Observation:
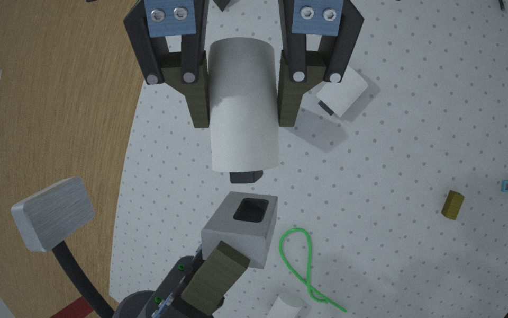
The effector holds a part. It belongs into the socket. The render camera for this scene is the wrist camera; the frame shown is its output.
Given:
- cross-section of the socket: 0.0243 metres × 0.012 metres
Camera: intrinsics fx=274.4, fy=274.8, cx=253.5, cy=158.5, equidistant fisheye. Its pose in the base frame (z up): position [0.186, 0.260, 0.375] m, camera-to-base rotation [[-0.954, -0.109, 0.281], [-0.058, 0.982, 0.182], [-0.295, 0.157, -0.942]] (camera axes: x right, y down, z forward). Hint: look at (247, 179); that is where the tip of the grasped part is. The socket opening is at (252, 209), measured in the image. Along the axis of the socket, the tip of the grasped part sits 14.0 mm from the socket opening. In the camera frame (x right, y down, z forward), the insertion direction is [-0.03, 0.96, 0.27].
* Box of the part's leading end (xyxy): [230, 175, 263, 183]
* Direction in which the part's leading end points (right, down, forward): [0.05, 1.00, 0.08]
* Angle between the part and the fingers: 43 deg
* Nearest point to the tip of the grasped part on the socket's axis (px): (252, 182)
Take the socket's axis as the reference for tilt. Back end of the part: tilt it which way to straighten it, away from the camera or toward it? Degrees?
Toward the camera, 11°
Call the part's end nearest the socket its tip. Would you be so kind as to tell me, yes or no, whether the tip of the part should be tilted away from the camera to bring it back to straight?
Yes
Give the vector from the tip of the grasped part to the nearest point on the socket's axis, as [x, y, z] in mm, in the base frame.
[-3.5, 0.3, 2.8]
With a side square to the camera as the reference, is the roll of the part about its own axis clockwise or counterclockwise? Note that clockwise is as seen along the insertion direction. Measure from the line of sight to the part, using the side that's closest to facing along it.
Clockwise
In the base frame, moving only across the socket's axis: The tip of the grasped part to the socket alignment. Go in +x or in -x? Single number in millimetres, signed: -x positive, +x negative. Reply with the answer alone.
+3
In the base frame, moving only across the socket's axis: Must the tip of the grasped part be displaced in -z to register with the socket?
No
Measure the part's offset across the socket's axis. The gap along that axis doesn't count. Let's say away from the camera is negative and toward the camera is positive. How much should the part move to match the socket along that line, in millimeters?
+4 mm
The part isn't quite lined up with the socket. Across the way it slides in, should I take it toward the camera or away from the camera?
toward
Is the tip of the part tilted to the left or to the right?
The tip is tilted to the right.
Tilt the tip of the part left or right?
Left
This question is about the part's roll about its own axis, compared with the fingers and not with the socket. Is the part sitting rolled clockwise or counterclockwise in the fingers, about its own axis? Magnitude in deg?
15 deg clockwise
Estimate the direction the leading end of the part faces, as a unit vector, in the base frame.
[-0.13, 0.99, 0.07]
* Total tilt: 12 deg
